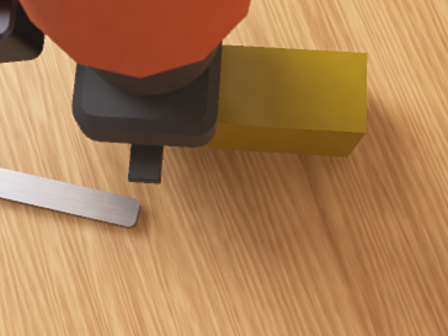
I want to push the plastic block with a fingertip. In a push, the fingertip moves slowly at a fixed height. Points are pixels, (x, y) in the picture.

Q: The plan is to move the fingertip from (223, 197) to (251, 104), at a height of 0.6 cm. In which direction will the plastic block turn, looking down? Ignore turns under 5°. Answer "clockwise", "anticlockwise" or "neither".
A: clockwise
